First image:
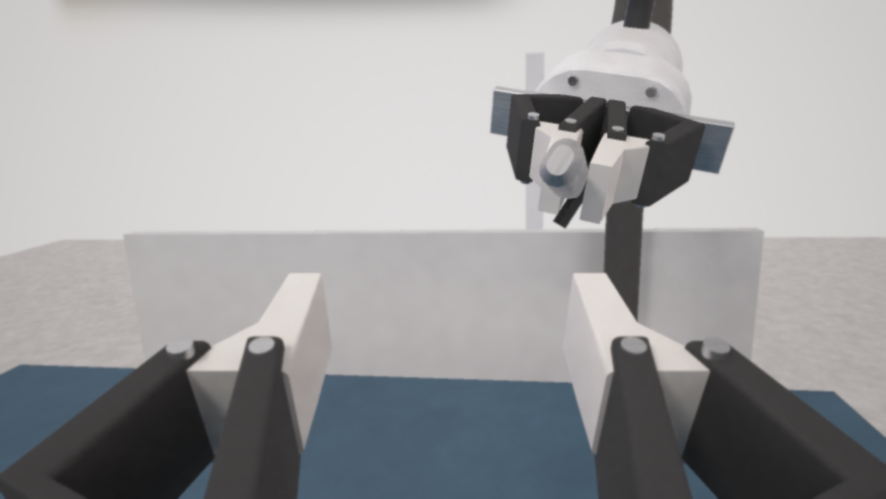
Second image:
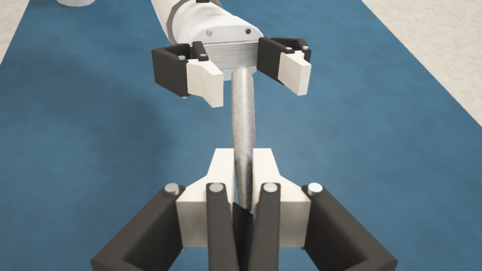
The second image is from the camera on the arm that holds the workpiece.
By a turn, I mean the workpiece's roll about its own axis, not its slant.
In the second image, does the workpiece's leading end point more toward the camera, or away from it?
Away
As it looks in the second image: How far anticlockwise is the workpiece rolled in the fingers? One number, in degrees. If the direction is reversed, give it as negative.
+19
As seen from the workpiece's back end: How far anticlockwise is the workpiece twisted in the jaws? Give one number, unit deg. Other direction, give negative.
+19
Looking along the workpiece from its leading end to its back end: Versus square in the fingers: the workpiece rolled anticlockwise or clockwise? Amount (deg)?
Clockwise, 19°
